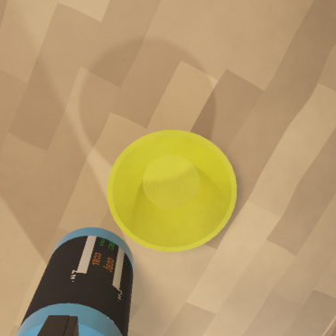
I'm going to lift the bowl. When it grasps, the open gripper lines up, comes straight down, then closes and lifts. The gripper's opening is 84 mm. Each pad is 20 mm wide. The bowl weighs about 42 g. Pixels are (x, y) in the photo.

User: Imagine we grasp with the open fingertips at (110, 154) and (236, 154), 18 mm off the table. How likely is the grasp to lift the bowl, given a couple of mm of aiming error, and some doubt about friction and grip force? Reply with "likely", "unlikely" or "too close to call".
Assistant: likely
